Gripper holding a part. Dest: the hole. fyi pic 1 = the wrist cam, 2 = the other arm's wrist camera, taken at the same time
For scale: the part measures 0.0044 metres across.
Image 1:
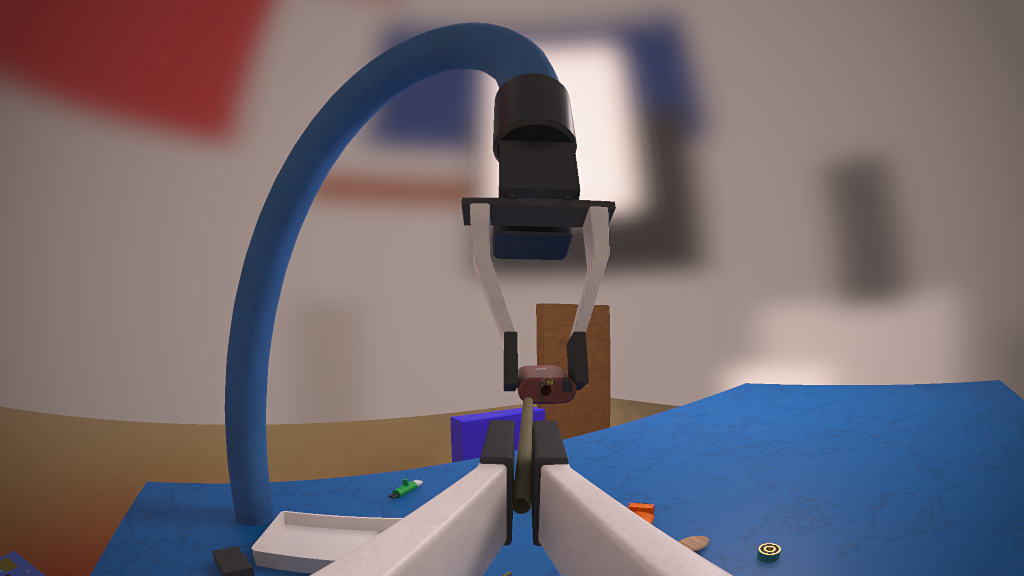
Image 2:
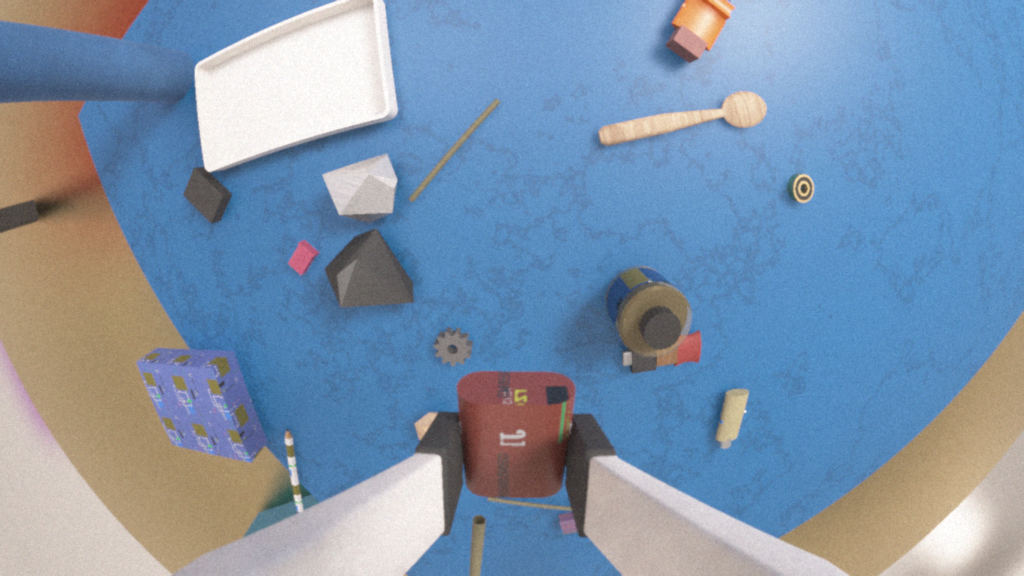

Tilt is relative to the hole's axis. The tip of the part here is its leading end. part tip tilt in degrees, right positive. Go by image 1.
5.1
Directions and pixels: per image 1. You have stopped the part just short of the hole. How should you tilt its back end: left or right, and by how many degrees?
Right, 5.1°
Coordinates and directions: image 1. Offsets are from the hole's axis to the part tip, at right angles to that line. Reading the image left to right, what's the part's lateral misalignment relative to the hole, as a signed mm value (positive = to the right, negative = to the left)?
-10 mm
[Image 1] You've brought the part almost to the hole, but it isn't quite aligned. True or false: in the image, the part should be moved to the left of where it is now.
False
